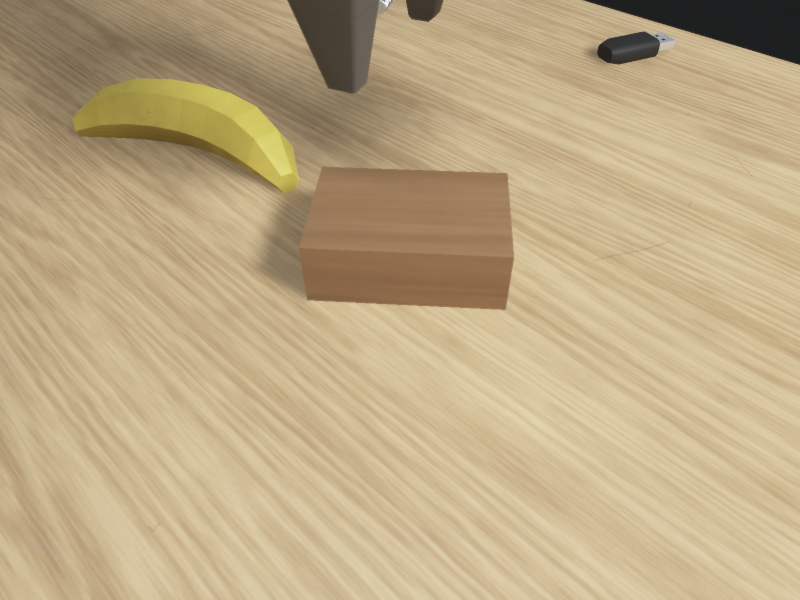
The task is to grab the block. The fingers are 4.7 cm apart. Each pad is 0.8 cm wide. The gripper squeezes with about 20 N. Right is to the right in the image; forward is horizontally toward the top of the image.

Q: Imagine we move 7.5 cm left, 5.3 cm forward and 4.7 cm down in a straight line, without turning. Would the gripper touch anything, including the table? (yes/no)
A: no
